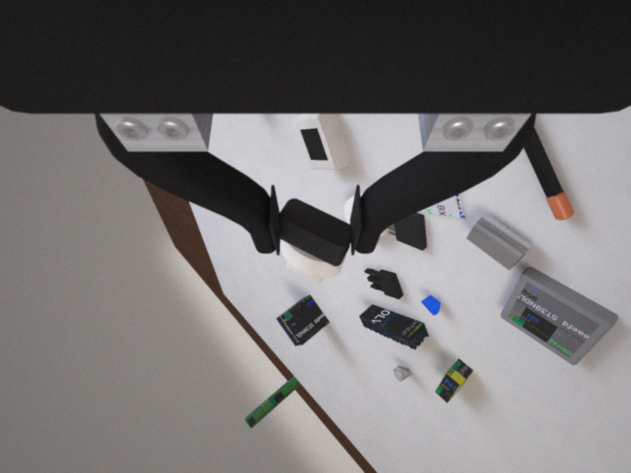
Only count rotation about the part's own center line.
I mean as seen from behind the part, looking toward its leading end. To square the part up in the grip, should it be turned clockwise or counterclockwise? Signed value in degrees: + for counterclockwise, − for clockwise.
27.2
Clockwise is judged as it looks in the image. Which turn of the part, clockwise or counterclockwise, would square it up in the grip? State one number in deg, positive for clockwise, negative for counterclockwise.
-27.2
